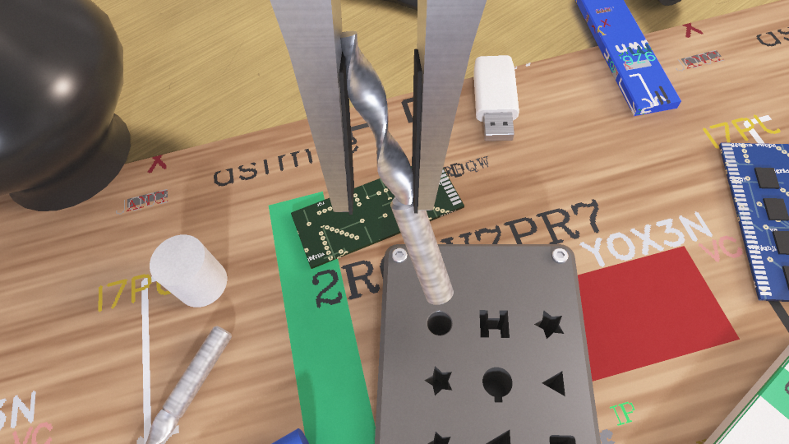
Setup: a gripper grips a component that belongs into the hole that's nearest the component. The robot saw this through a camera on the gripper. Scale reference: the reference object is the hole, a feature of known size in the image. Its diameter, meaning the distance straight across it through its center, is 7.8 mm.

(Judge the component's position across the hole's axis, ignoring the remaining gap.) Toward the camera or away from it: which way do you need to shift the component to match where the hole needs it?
Away
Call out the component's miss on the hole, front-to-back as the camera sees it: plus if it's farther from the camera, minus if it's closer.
-2.7 mm
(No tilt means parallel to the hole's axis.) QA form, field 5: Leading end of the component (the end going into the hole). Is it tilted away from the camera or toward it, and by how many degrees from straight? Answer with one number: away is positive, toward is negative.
-27°
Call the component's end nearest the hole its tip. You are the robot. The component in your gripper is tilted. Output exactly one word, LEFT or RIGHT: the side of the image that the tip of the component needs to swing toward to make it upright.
LEFT
